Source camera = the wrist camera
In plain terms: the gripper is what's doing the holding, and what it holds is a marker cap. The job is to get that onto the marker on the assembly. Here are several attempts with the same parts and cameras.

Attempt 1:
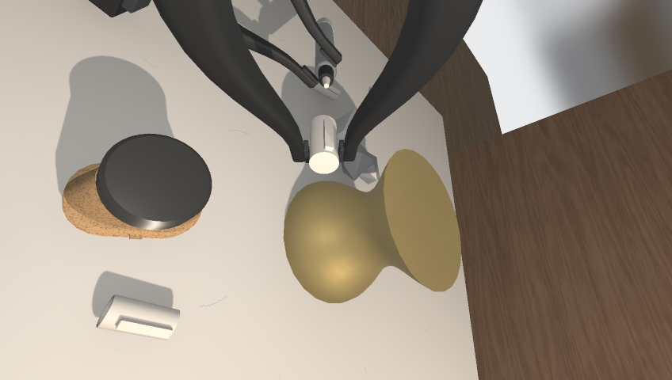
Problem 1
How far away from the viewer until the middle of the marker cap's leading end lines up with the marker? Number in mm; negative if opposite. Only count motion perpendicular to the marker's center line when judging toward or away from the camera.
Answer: 0.2

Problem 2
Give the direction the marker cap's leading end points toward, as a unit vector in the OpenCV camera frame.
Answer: [-0.04, -0.75, 0.65]

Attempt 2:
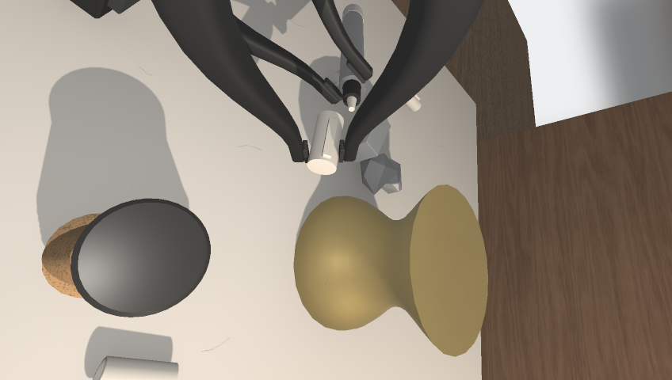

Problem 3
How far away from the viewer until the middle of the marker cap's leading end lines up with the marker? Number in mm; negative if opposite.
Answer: -0.4

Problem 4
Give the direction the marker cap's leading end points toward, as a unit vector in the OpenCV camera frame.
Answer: [0.14, -0.88, 0.45]

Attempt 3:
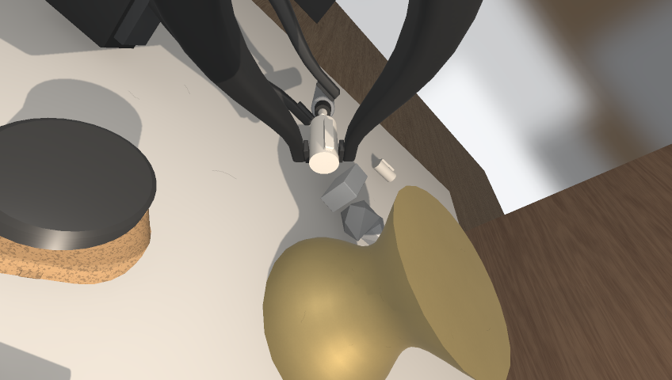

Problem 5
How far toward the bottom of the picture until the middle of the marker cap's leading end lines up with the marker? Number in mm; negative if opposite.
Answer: -1.7

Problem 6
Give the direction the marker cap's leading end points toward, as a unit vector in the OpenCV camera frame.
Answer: [-0.04, -0.75, 0.65]
